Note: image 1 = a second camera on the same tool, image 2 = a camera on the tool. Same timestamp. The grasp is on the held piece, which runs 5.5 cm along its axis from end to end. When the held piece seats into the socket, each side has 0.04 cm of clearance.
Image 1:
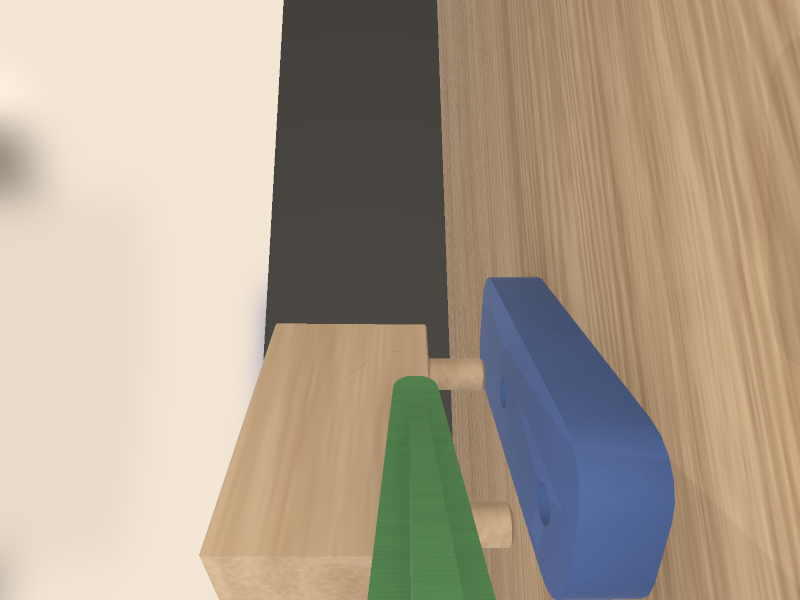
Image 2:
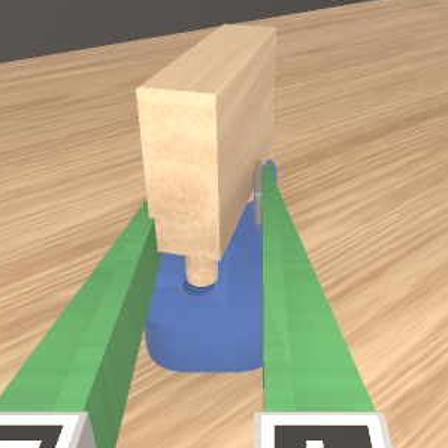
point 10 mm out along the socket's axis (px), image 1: (479, 440)

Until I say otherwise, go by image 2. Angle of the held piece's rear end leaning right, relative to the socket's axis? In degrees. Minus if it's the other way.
1

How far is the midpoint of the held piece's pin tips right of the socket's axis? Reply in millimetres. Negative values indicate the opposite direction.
5.9

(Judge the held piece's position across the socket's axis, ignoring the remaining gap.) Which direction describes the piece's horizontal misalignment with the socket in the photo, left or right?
Right

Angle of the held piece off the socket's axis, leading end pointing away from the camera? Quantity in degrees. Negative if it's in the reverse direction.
-1
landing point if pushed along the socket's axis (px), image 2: (225, 256)
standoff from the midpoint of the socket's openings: 8.4 mm
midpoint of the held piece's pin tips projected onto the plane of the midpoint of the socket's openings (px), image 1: (531, 437)
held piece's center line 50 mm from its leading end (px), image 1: (273, 437)
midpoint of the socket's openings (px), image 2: (205, 240)

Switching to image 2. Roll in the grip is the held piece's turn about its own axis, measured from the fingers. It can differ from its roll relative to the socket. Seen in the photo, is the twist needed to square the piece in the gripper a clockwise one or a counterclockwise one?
It's a counterclockwise twist.
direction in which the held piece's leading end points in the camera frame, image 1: [1.00, 0.01, 0.02]
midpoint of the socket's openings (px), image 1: (520, 439)

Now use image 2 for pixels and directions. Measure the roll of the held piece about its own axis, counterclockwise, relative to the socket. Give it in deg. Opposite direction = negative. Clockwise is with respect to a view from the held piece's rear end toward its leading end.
-13
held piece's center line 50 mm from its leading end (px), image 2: (220, 70)
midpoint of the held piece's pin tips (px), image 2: (224, 233)
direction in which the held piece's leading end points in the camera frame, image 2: [-0.01, 0.89, 0.46]
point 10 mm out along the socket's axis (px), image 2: (203, 214)
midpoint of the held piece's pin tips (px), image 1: (494, 438)

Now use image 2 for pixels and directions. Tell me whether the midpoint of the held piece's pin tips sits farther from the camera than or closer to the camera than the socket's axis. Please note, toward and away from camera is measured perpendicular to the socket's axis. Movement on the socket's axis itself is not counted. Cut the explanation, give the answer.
closer

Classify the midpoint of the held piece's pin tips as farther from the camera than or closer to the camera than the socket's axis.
closer

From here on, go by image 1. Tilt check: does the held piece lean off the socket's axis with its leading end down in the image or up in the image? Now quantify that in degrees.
down, 1°
